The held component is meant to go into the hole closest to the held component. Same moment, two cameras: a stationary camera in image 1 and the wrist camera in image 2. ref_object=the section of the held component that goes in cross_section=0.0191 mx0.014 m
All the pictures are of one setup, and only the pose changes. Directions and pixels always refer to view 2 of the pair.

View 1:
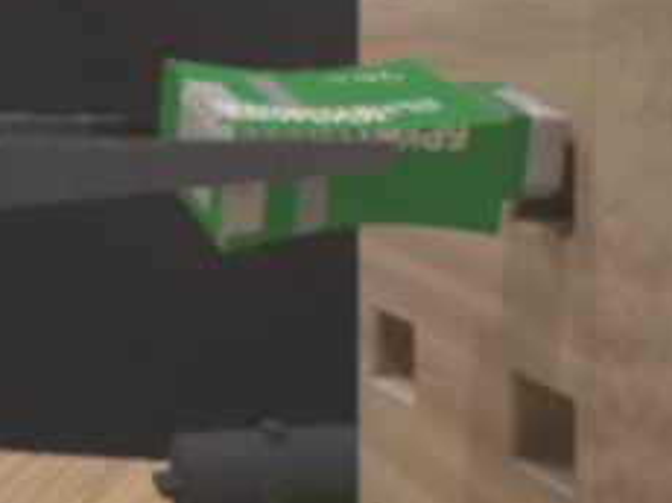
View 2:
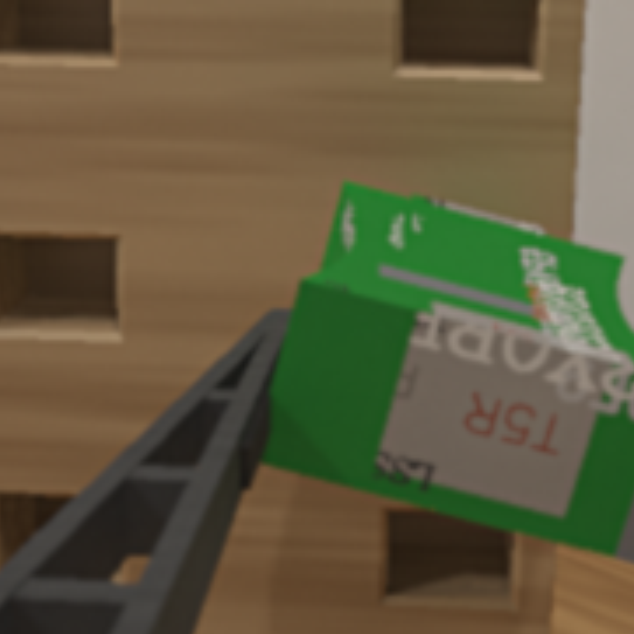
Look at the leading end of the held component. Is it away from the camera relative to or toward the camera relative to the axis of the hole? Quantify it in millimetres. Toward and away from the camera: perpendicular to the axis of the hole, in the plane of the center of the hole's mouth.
Toward, 7.7 mm
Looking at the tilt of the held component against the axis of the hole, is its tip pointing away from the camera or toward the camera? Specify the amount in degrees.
0 degrees
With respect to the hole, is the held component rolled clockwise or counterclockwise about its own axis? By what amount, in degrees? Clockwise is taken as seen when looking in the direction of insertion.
Clockwise, 14 degrees
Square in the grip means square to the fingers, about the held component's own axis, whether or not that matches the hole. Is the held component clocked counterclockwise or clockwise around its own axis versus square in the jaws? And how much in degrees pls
Clockwise, 14 degrees
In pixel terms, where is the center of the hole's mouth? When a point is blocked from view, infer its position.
(459, 300)
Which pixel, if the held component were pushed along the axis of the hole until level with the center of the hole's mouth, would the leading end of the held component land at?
(463, 249)
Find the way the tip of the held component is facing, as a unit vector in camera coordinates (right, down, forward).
[0.03, -0.17, 0.98]
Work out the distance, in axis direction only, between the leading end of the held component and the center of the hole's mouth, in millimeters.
0.1 mm

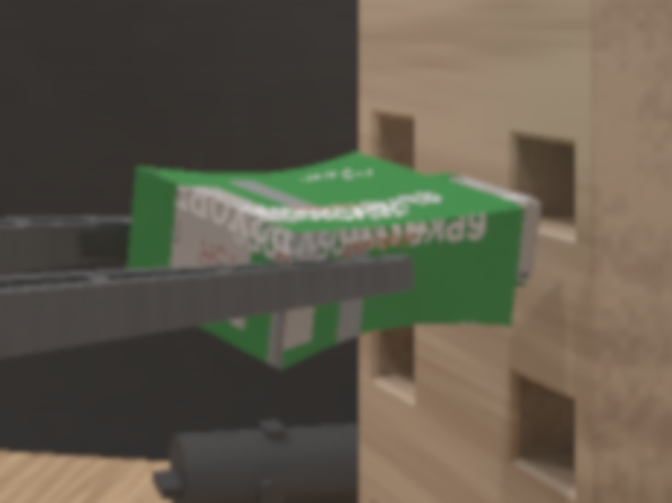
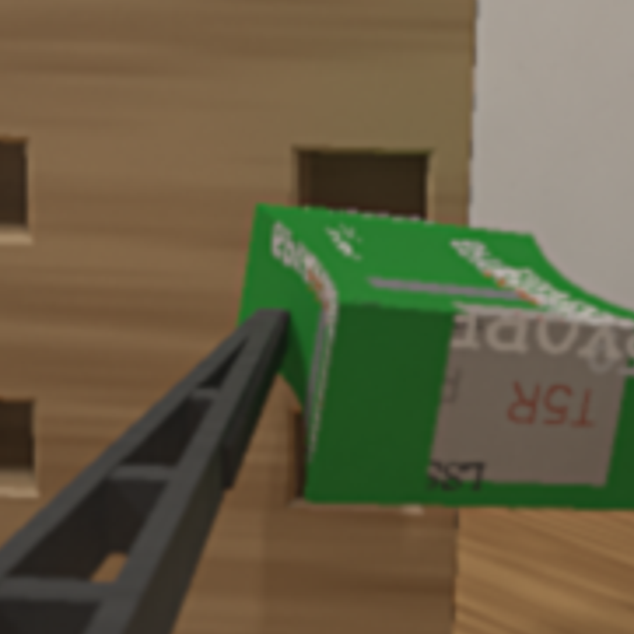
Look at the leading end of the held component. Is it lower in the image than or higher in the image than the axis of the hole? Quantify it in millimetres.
Lower, 6.5 mm
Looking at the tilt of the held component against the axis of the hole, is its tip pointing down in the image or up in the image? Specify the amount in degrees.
0 degrees
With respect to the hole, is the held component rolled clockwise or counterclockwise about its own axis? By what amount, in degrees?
Clockwise, 8 degrees
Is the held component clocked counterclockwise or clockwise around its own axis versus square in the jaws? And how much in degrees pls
Clockwise, 8 degrees
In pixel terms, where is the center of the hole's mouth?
(361, 201)
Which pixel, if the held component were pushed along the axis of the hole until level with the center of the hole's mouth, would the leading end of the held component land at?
(360, 244)
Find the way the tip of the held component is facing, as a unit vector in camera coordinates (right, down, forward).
[-0.29, -0.15, 0.95]
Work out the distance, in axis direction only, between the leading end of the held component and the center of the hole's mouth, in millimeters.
7.2 mm

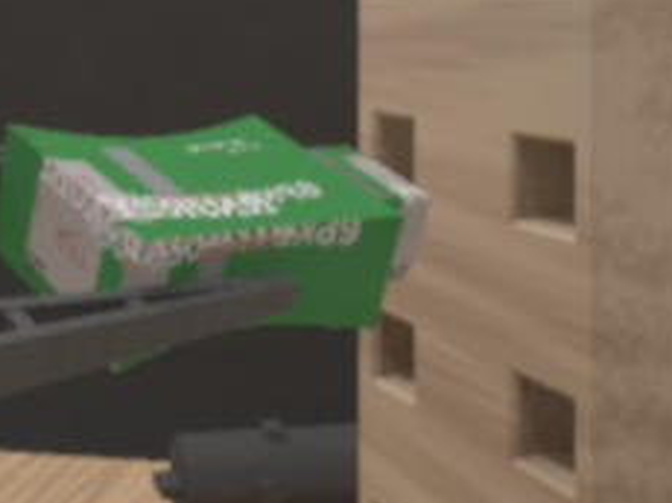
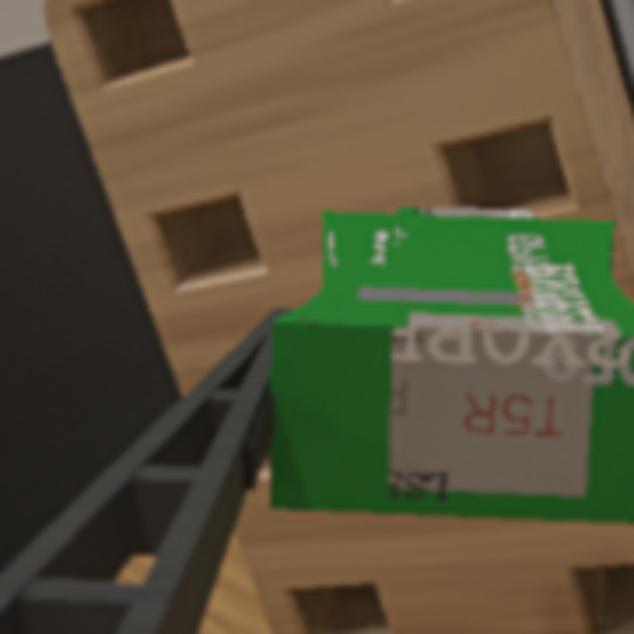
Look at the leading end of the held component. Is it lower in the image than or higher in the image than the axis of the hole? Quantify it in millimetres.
Lower, 2.8 mm
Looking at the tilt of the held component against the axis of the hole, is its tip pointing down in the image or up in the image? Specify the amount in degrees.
Down, 6 degrees
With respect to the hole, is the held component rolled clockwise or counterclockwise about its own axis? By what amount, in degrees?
Clockwise, 19 degrees
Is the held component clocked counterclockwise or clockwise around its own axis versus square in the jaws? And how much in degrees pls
0 degrees
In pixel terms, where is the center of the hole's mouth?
(504, 176)
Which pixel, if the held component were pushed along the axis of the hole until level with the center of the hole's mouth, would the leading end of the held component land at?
(509, 192)
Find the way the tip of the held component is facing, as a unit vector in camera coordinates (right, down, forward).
[0.03, -0.17, 0.98]
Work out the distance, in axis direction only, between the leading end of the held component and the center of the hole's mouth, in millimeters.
27.4 mm
